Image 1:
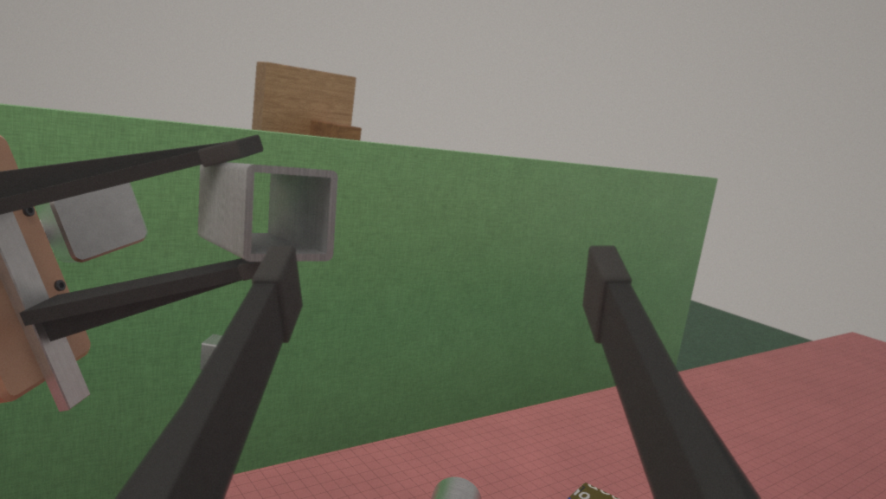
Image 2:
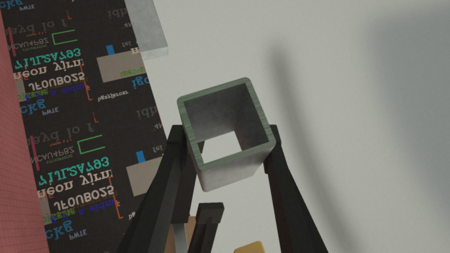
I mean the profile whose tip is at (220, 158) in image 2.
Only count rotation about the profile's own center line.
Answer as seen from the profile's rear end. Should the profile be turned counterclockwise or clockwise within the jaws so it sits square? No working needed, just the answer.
clockwise
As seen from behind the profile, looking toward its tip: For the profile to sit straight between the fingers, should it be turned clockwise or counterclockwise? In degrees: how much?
clockwise, 20°
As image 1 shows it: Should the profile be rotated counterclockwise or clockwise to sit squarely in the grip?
counterclockwise
